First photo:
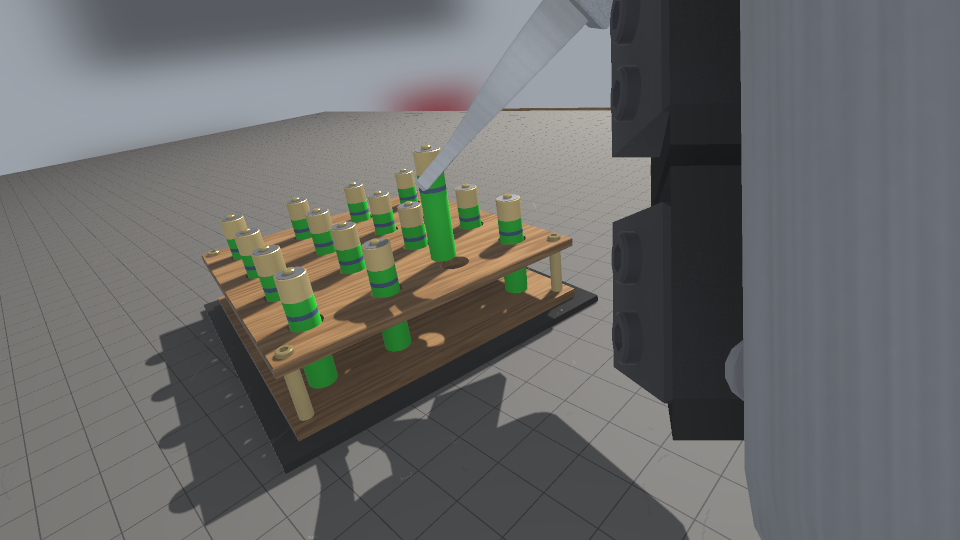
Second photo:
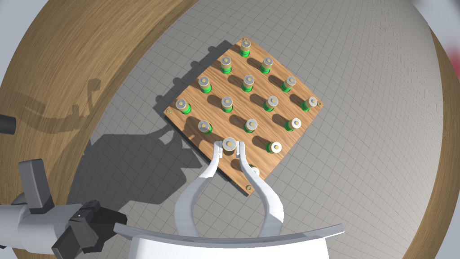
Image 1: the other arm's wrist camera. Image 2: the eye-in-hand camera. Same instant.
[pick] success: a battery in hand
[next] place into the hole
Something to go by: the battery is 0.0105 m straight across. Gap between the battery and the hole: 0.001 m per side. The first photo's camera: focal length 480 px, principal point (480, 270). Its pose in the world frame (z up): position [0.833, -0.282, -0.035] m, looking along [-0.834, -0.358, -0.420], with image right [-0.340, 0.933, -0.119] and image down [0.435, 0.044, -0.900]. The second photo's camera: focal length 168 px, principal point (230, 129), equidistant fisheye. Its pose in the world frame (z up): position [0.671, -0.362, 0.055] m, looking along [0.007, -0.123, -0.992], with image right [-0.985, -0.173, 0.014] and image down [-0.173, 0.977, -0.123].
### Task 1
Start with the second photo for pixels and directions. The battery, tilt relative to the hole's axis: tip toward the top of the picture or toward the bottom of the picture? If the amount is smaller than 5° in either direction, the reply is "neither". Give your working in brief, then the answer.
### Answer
Tip at (228, 145)
30 mm back along its center line: (229, 144)
If it were straight, that would be at (228, 144)
The difference has a component of 0.1 px toward the top of the picture
At about 1.22 px/mm, that's 0.1 / 1.22 = 0.1 mm
Its tail end leans asin(0.1 / 30) = 0° that way
Answer: neither

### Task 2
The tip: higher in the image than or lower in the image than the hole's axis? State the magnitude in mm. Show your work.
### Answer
Tip at (228, 145), hole at (228, 149)
Gap along the axis ≈ 2.8 mm
Pushed straight in, it lands at (228, 145)
Its miss has a component of 3.8 px toward the top of the picture
Scale that way ≈ 0.99 px/mm
Offset = 3.8 / 0.99 = 3.8 mm
Answer: 3.8 mm higher

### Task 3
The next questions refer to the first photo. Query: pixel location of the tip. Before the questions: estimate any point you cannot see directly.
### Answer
(443, 257)

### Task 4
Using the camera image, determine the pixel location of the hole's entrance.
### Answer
(453, 262)

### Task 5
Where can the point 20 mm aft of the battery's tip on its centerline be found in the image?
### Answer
(436, 210)

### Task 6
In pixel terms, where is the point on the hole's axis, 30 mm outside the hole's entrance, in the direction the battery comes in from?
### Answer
(442, 192)

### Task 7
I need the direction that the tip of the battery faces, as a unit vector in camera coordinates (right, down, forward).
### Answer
[0.12, 0.91, 0.41]

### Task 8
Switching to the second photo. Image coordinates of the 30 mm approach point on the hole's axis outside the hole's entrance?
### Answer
(228, 149)

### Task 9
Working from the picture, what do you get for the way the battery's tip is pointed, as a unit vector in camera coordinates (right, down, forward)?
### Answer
[-0.03, 0.12, 0.99]

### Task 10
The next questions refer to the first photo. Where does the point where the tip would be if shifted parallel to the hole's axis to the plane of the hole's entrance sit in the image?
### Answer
(444, 263)
